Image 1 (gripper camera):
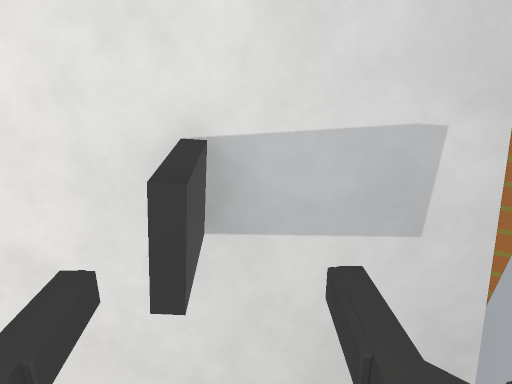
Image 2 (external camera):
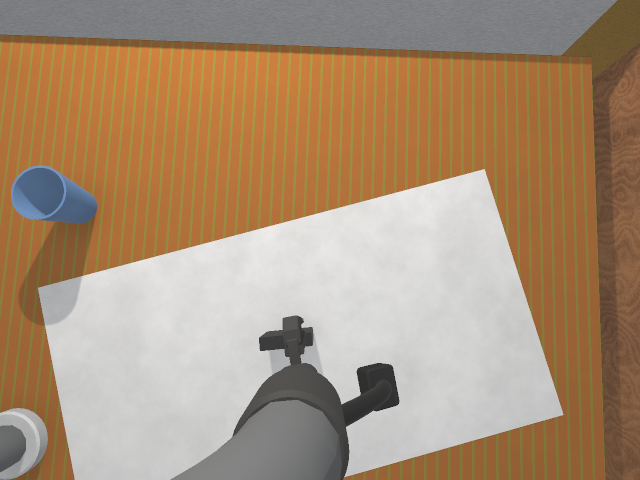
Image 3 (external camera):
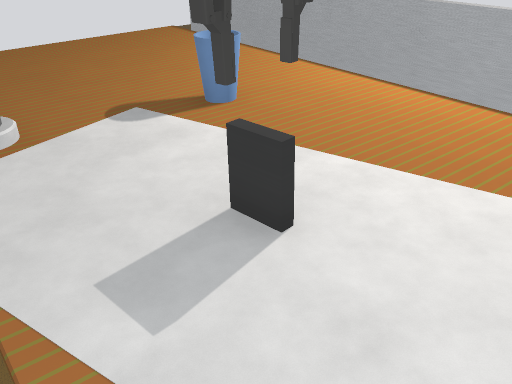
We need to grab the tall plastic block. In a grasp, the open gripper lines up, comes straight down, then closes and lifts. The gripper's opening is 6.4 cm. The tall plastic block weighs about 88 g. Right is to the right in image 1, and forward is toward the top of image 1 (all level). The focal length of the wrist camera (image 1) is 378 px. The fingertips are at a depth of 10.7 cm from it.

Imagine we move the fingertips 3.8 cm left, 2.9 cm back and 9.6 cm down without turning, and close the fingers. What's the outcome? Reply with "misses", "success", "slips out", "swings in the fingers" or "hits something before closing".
success
